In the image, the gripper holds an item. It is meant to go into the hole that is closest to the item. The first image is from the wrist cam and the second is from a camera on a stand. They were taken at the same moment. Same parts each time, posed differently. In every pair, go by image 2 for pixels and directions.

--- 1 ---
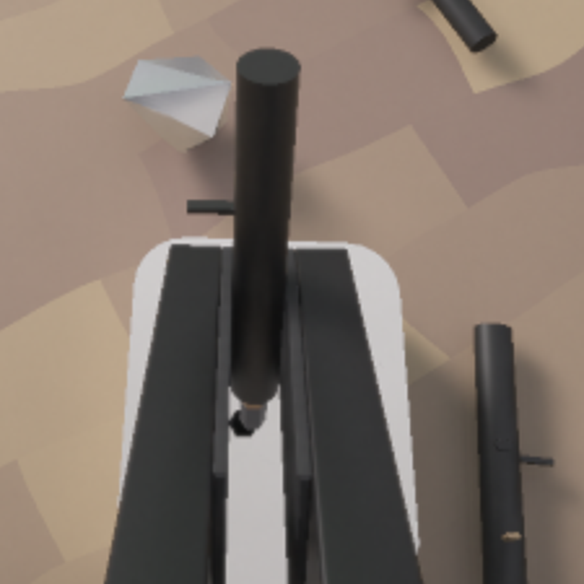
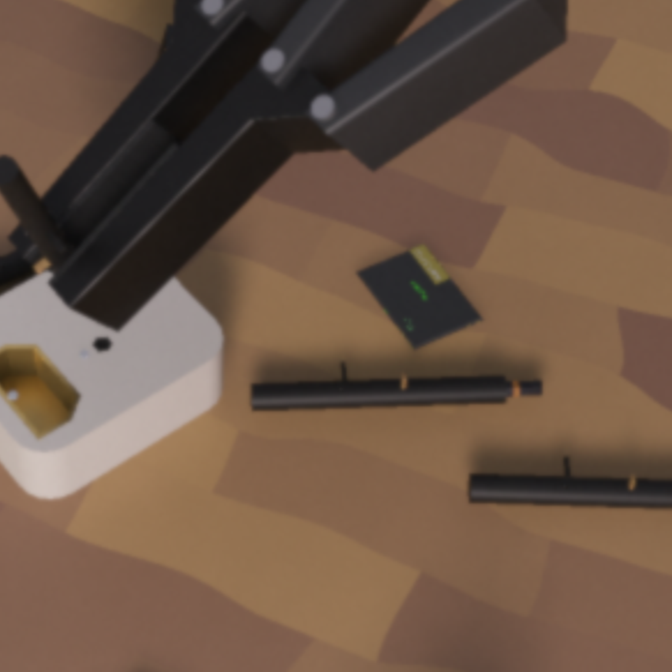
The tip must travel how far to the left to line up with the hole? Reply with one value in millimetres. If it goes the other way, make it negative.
+0.5

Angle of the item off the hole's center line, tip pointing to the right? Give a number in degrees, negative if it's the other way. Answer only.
+15

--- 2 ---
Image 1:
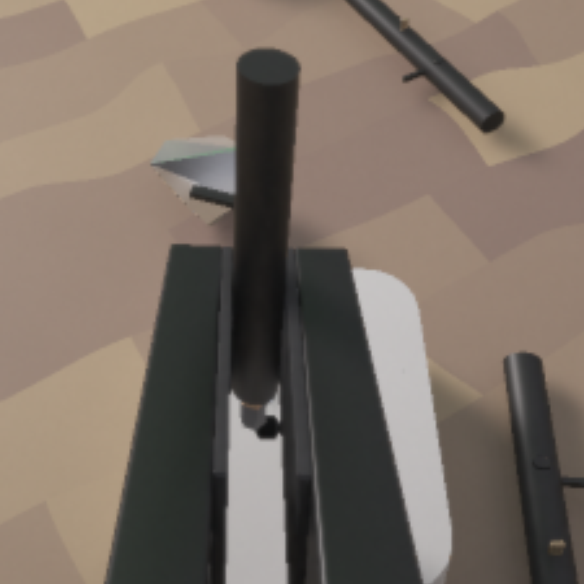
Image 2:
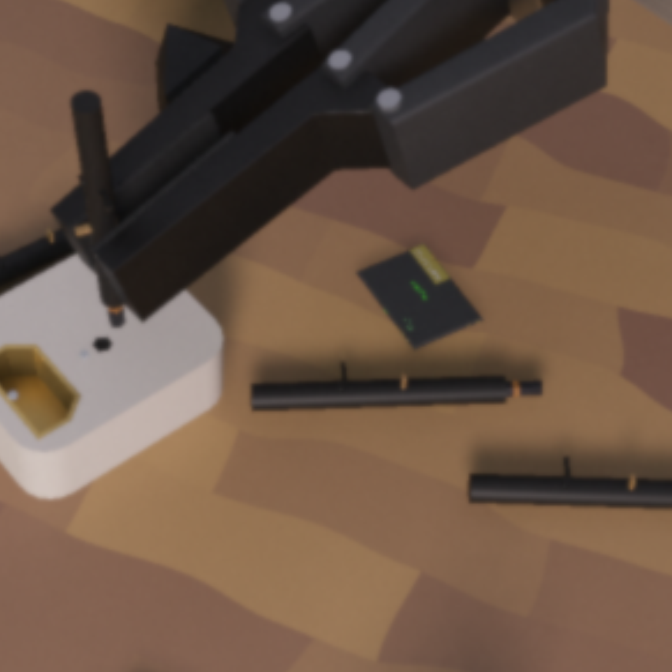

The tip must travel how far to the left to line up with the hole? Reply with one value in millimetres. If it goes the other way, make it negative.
+3.5

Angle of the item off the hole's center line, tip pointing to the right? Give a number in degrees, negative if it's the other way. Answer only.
+3
